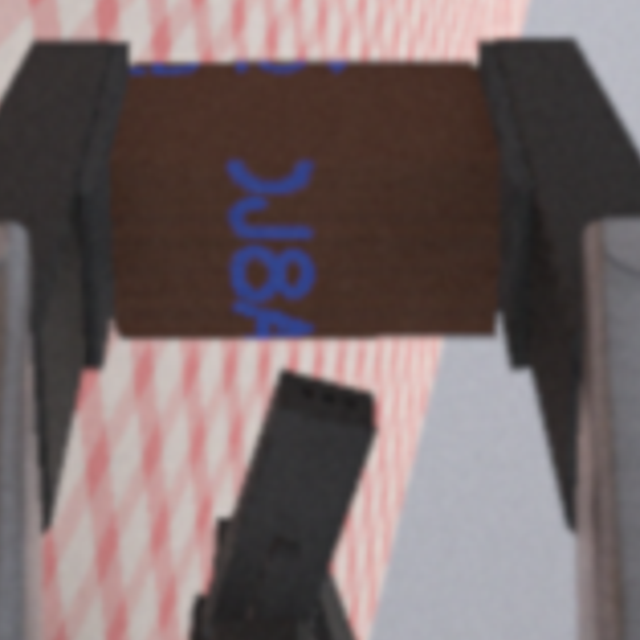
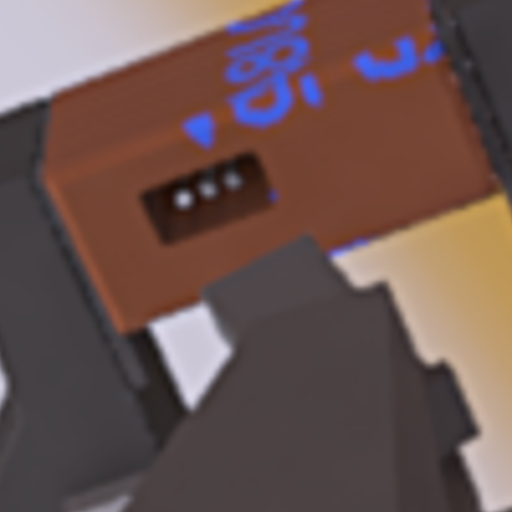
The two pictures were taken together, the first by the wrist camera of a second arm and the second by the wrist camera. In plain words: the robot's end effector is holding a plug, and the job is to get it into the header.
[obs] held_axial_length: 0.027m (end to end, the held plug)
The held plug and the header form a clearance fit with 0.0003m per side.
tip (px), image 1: (328, 397)
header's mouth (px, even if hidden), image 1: (358, 272)
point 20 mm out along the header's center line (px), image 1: (359, 469)
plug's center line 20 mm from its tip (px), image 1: (265, 584)
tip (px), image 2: (263, 284)
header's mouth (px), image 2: (208, 199)
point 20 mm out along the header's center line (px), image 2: (210, 332)
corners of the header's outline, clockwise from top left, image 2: (135, 192), (255, 147), (280, 205), (162, 249)
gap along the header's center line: 9.3 mm
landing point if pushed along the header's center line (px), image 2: (260, 225)
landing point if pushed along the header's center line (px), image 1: (328, 301)
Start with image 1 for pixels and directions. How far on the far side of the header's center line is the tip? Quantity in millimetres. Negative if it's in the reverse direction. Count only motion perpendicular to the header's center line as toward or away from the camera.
-3.6
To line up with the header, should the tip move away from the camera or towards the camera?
away
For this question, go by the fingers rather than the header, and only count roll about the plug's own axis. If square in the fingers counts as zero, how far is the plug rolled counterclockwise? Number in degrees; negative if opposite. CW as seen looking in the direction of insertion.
0
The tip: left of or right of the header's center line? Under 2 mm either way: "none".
left
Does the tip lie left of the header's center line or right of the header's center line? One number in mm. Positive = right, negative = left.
-2.7
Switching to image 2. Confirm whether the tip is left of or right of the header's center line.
right
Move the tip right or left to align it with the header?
left
